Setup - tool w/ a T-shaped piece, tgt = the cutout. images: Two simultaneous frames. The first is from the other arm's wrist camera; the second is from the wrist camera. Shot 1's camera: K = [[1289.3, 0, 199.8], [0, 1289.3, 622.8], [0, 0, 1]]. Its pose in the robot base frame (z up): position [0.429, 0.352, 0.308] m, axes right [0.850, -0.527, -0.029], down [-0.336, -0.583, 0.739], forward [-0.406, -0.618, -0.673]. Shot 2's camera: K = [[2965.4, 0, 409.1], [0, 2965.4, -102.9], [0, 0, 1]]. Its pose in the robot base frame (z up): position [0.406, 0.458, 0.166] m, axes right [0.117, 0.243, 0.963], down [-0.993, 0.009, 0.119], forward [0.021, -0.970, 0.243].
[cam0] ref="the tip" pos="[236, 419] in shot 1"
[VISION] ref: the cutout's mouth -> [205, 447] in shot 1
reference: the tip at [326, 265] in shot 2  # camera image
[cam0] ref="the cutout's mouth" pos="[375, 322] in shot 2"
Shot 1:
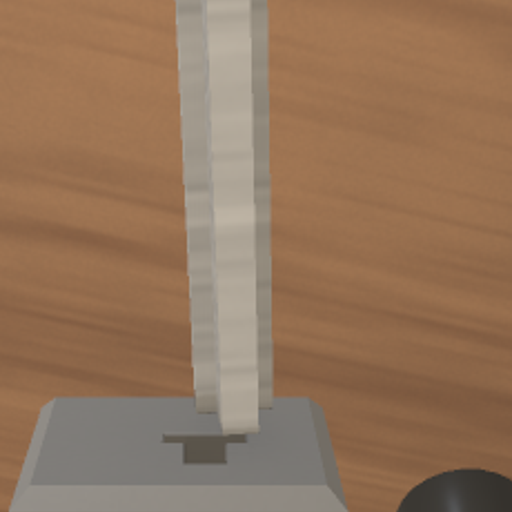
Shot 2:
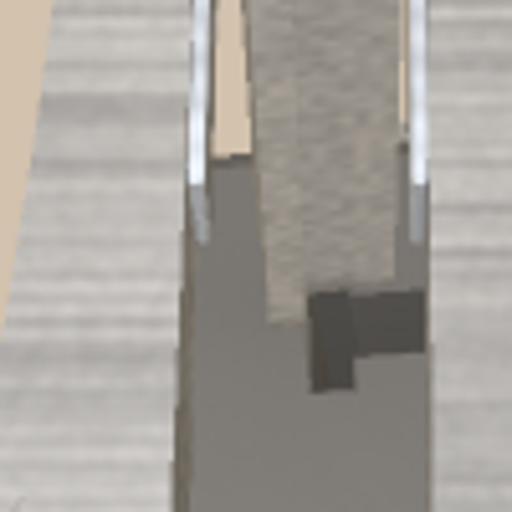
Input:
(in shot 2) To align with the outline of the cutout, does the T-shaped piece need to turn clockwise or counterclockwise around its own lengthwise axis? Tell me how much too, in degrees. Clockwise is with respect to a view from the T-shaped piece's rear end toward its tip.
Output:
Clockwise, 4°
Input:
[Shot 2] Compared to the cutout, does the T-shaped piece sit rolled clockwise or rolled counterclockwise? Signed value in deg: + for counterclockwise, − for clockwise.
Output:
4
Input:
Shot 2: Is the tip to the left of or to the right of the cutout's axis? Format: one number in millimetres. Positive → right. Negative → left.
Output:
-2
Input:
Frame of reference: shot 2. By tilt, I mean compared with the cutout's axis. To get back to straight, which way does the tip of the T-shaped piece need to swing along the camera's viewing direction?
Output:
Toward the camera
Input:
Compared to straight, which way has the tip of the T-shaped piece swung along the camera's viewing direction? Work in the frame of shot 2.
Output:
Away from the camera
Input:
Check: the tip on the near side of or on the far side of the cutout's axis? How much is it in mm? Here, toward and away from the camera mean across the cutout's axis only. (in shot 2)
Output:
Far side, 3 mm
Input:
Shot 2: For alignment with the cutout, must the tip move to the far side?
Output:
No
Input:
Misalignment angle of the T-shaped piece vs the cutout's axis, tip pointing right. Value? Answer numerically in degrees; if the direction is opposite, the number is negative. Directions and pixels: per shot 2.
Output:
-4
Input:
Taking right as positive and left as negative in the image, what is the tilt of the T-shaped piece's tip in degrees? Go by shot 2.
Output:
-4°
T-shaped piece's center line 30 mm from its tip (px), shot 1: [227, 99]
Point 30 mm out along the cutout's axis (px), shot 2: [338, 93]
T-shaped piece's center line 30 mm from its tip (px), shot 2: [322, 47]
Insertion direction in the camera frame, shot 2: [0.06, 0.52, 0.85]
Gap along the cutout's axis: 2 mm
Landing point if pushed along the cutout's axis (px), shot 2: [329, 278]
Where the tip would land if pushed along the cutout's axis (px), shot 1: [236, 437]
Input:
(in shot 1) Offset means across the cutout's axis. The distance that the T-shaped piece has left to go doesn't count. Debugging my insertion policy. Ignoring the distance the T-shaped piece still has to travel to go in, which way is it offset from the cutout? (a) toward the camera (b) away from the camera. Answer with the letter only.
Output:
b
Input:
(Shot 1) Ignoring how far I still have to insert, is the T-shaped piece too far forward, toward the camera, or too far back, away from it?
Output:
It's too far back.
